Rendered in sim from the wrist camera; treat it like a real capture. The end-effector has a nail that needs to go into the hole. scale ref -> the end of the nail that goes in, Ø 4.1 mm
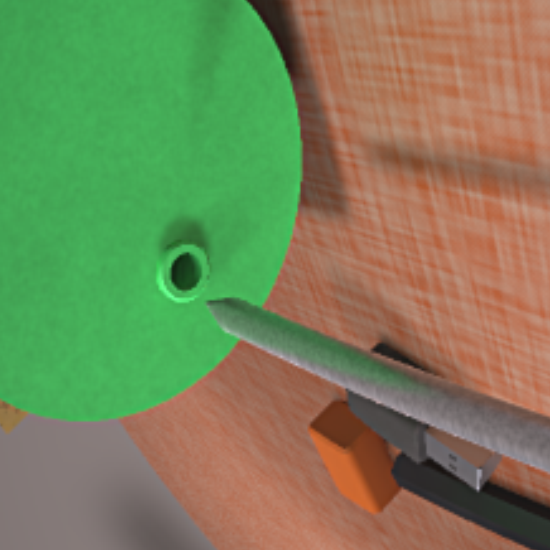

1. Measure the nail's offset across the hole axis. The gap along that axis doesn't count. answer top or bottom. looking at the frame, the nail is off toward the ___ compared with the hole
bottom

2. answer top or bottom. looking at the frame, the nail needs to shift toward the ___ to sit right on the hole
top

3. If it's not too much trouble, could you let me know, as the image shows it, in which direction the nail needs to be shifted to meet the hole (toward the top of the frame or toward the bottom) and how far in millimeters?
Toward the top of the frame, 3 mm

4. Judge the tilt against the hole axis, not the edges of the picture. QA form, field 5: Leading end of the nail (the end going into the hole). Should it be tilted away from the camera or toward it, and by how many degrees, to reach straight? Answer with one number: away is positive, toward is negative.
2°

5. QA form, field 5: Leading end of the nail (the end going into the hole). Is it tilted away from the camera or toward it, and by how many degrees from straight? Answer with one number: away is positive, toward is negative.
-2°
